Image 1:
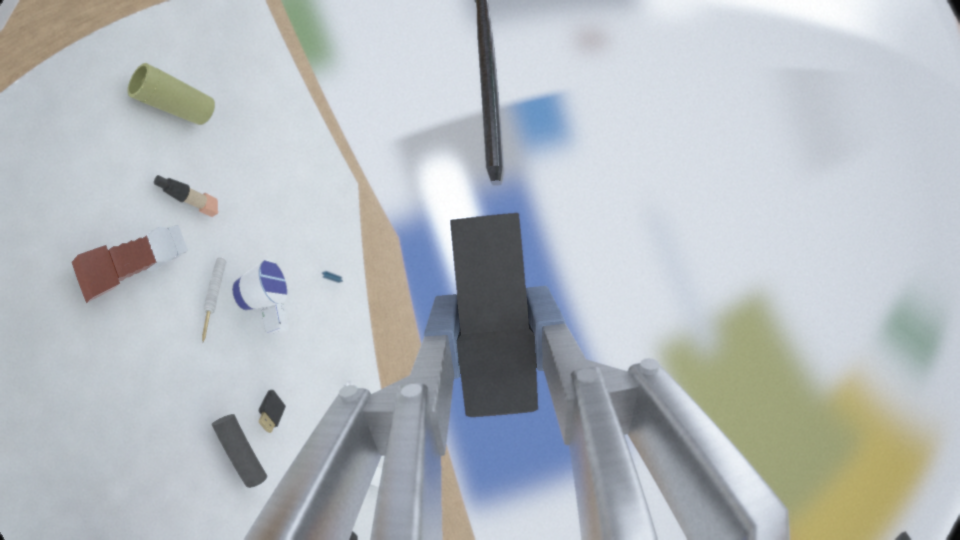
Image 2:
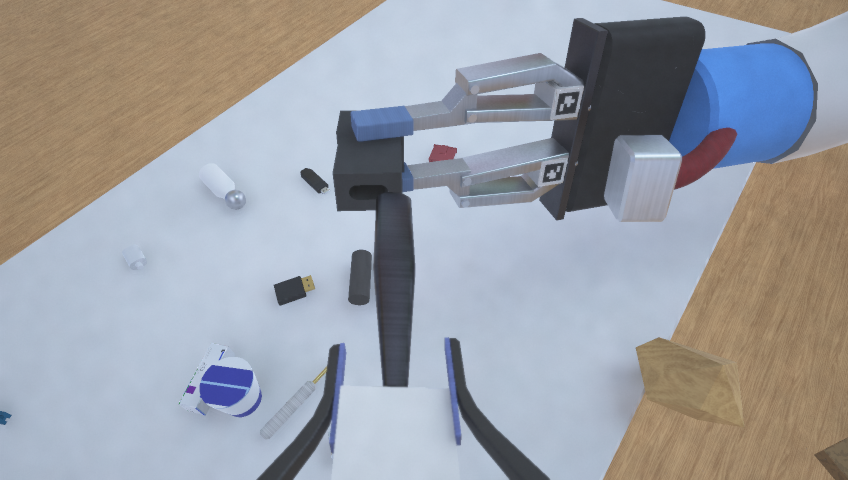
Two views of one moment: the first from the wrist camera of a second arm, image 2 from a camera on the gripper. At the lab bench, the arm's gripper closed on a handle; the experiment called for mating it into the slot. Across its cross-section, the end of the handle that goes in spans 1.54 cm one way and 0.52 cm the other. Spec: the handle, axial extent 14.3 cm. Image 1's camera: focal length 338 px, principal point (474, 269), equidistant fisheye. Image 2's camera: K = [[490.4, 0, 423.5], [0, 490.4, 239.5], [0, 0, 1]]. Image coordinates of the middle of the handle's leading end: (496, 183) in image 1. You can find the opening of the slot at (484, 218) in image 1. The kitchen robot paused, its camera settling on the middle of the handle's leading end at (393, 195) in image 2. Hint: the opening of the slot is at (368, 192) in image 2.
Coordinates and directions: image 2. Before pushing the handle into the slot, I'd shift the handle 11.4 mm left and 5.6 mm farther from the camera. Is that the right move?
No. Tilt the handle's tail end 3° farther from the camera, pivoting on its leading end. Twist it 6° counterclockwise, as seen from its tail end. Then make that move, and slide it straight in.
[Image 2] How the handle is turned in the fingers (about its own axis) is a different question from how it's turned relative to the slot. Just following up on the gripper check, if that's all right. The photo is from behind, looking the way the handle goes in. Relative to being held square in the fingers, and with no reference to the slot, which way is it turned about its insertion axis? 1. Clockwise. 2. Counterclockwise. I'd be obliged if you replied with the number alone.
1
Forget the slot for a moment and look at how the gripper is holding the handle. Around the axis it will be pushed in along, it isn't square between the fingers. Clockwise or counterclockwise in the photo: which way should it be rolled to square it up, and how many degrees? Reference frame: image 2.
counterclockwise, 8 degrees
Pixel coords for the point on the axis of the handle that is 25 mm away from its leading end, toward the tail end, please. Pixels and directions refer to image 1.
(491, 110)
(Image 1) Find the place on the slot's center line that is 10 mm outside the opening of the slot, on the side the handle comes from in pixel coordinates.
(481, 190)
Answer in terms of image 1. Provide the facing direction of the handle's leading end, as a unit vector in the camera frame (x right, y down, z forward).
[0.05, 1.00, 0.08]
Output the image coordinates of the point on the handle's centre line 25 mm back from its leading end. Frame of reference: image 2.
(394, 227)
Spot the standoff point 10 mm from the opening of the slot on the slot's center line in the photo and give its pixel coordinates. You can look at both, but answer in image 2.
(367, 204)
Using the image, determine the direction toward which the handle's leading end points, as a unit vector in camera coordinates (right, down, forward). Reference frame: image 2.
[-0.05, -0.59, 0.81]
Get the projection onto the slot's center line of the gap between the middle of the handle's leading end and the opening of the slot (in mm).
10.2
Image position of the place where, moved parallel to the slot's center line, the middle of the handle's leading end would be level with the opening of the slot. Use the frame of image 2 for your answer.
(393, 183)
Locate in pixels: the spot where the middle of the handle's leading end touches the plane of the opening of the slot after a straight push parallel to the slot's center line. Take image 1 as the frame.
(499, 214)
